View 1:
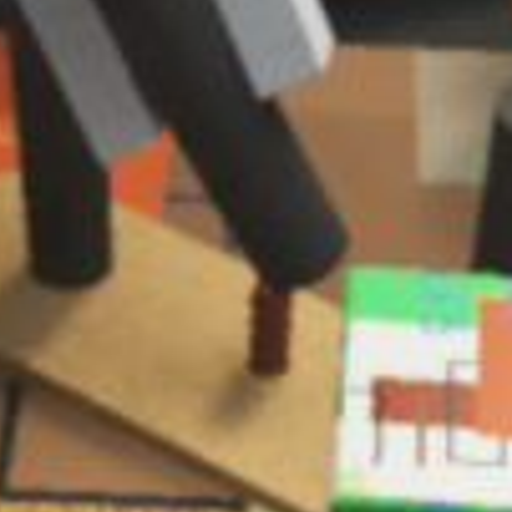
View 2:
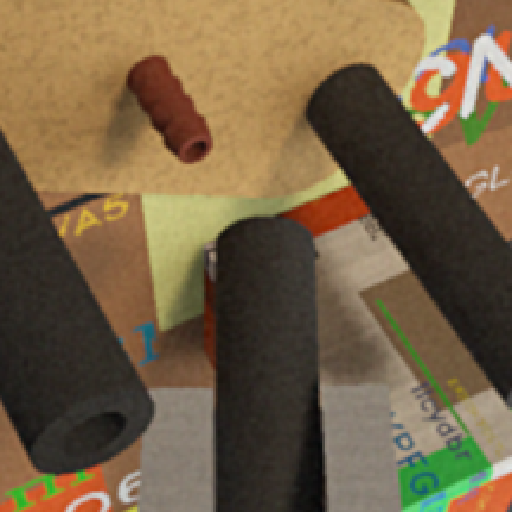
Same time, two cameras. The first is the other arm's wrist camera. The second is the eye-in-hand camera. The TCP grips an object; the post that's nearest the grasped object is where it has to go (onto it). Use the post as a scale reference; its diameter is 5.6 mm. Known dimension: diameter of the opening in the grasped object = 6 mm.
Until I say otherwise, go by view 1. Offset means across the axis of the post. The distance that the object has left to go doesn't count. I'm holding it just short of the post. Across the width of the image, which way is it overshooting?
To the right.
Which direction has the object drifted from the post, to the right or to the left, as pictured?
It has drifted to the right.
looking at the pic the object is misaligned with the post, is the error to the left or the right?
to the right
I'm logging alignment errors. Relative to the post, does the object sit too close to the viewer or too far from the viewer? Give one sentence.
It sits too close to the viewer.
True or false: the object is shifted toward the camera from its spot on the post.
True
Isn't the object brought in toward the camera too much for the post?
Yes
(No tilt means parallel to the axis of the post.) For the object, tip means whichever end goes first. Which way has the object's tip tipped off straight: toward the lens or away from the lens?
Away from the lens, by 3°.
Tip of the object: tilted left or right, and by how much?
Right by 27°
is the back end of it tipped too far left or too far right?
left
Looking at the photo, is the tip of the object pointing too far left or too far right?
It's pointing too far right.
